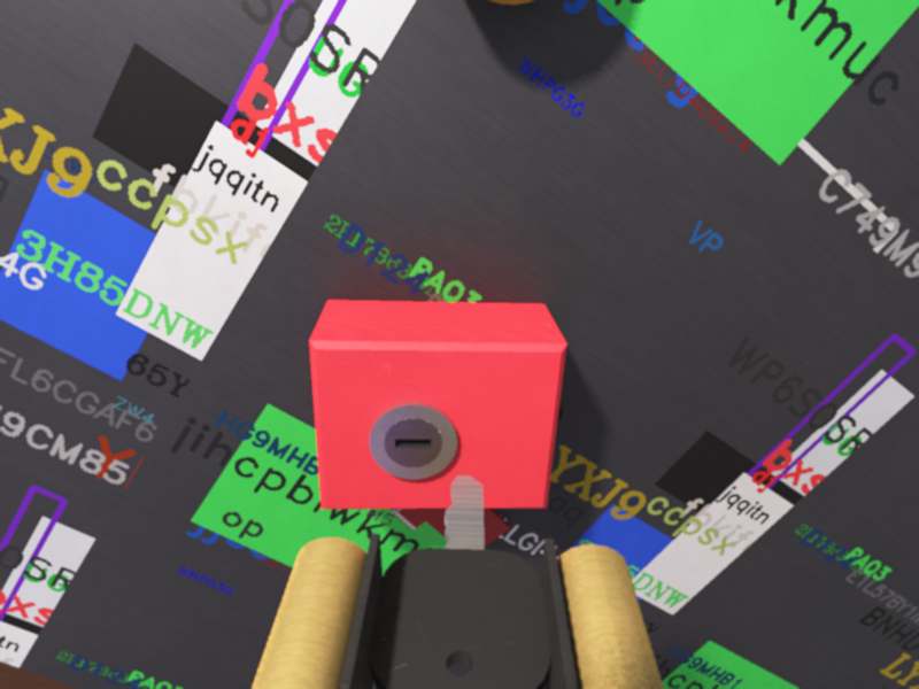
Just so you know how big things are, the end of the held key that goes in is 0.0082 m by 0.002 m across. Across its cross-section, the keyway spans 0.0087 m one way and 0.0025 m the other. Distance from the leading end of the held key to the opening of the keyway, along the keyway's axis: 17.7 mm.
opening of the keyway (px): (413, 443)
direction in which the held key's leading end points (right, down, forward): [0.02, -0.46, 0.89]
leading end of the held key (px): (463, 478)

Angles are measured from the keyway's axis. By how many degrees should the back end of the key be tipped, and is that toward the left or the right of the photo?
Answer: 5°, toward the right.

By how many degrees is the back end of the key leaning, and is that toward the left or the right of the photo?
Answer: 5°, toward the left.
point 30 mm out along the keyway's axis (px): (410, 528)

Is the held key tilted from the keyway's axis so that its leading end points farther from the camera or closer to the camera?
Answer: closer

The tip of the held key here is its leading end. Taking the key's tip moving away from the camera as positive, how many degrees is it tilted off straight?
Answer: -4°
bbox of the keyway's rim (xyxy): [395, 438, 431, 447]
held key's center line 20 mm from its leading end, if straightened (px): (470, 545)
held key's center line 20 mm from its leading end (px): (462, 550)
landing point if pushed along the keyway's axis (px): (459, 434)

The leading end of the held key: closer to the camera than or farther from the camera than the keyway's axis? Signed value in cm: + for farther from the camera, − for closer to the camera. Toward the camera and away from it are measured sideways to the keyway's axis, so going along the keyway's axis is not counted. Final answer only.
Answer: -0.2

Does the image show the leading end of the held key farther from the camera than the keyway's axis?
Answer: no
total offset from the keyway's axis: 1.1 cm
